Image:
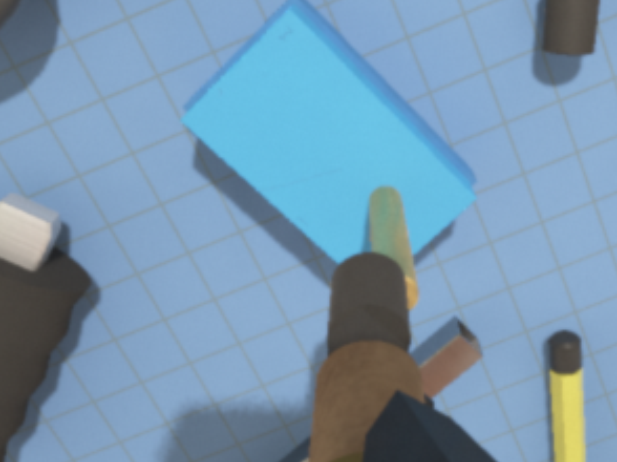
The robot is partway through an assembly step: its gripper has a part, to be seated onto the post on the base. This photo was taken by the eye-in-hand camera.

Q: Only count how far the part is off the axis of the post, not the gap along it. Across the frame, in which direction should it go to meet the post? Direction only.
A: right
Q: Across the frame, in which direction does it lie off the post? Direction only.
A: left
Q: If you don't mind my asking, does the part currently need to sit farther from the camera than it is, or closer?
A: farther
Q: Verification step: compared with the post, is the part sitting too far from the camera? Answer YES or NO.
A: NO
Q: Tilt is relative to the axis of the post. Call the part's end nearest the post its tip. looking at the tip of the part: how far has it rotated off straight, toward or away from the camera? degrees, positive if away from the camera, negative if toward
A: -6°
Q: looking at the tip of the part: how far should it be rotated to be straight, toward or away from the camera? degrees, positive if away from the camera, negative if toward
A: +6°
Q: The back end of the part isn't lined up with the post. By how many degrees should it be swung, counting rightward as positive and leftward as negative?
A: +2°
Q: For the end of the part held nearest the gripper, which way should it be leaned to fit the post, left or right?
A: right
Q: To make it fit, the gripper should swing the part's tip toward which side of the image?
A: Left
